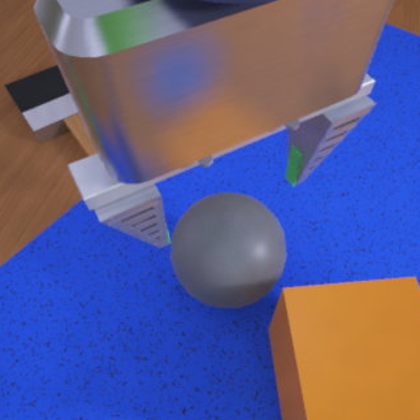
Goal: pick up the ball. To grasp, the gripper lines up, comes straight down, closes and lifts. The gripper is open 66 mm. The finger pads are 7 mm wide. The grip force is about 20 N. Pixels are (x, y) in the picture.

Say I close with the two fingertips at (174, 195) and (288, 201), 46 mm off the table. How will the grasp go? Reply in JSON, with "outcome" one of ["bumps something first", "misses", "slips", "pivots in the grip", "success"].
{"outcome": "slips"}
